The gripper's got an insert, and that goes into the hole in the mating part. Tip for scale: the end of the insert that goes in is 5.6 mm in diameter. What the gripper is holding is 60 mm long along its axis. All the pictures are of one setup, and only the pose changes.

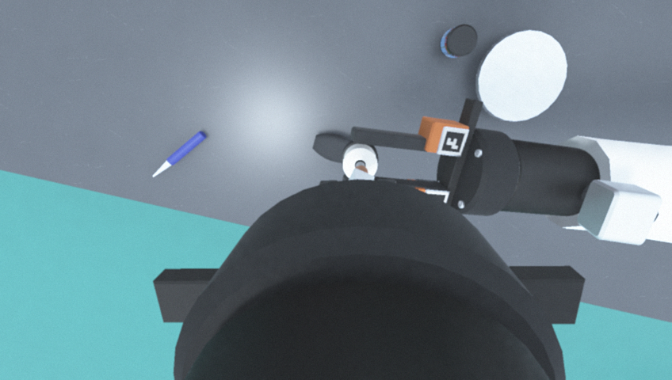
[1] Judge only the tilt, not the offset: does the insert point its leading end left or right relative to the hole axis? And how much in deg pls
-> 0°

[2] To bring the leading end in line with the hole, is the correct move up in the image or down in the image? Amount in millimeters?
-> 0.0 mm
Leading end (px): (360, 166)
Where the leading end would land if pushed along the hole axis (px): (360, 165)
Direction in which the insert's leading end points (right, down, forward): [0.06, -0.32, 0.95]

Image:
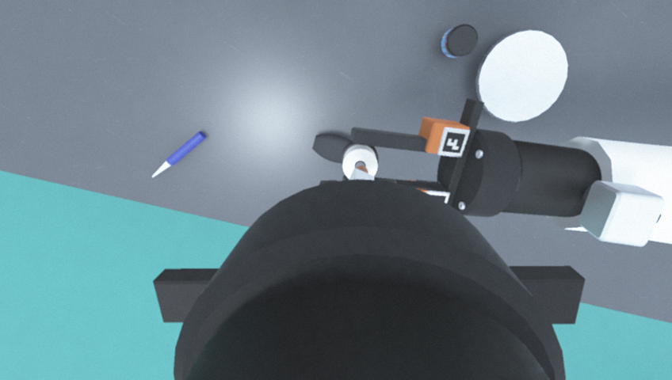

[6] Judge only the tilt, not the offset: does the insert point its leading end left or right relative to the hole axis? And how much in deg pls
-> 0°

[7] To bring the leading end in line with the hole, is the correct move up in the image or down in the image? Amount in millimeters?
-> Down, 0.1 mm
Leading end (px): (360, 166)
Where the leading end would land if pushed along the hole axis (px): (360, 166)
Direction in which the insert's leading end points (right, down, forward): [0.06, -0.32, 0.95]
